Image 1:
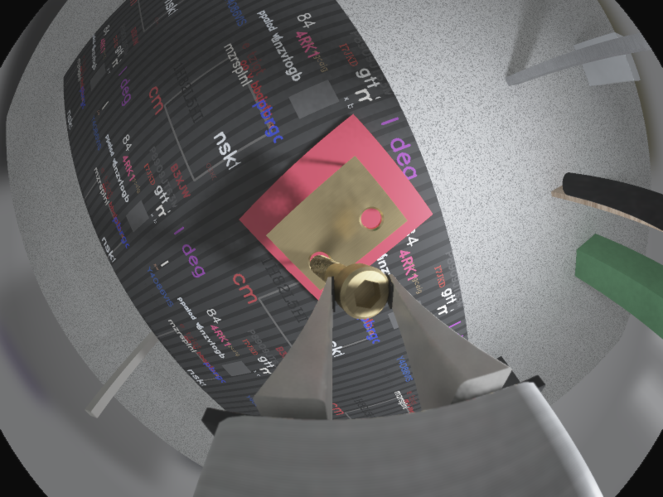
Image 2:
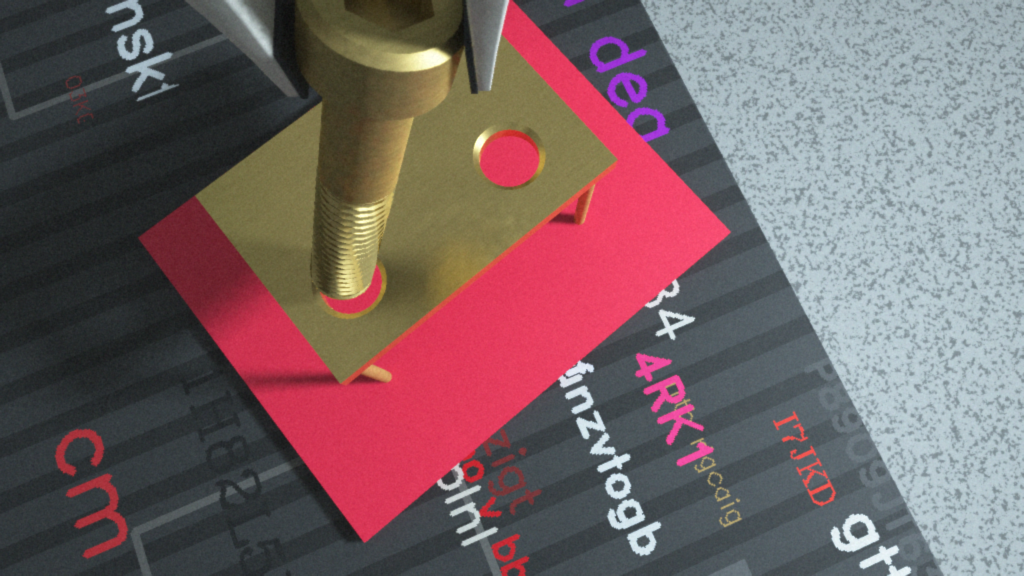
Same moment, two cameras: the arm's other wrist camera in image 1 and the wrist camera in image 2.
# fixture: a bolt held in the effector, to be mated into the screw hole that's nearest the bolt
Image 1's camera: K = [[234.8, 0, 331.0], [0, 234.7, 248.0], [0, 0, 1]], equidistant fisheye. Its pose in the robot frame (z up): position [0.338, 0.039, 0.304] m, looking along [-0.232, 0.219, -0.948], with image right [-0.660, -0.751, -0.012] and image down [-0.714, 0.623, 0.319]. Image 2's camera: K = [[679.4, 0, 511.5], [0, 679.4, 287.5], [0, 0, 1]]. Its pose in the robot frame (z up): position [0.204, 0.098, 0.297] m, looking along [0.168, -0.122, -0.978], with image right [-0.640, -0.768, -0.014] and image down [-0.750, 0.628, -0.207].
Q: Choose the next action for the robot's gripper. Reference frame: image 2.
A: Tilt the bolt's rear end 17.5 degrees left and 12.7 degrees down in the image, pivoting on its leading end. Move the bolt 1 mm down in the image. Then guide it straight in.
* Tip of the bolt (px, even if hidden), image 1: (318, 264)
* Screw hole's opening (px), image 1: (319, 262)
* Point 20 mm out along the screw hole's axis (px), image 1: (318, 269)
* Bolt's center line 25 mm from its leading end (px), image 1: (325, 268)
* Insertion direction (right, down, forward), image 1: [0.01, -0.32, 0.95]
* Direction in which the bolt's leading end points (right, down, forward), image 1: [-0.28, -0.08, 0.96]
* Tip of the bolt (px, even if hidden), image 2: (341, 273)
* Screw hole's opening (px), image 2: (349, 281)
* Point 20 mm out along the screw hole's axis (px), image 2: (332, 267)
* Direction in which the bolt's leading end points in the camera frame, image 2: [-0.29, 0.41, 0.87]
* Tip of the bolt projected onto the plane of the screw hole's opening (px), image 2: (347, 279)
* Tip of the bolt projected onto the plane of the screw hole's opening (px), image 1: (319, 261)
